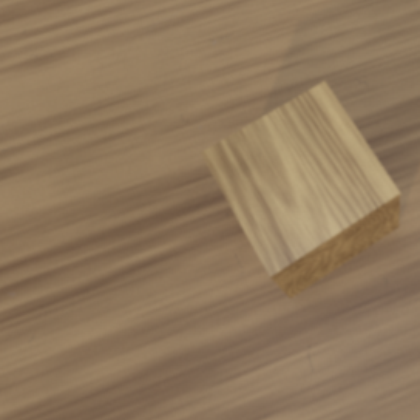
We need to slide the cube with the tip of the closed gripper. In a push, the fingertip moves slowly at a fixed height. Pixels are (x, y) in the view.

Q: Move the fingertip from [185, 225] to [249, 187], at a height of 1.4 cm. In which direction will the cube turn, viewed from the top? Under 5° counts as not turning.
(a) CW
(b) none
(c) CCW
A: a
